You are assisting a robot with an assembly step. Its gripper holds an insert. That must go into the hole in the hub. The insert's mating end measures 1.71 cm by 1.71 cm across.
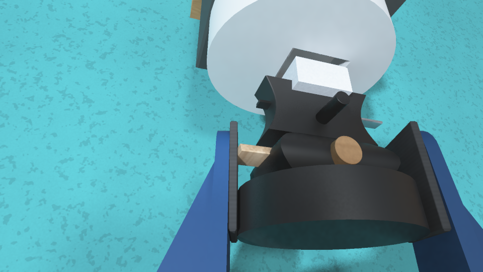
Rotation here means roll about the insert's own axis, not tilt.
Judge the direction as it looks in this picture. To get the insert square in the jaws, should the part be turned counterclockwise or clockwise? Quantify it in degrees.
Counterclockwise, 17°
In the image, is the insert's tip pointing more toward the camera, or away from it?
Away
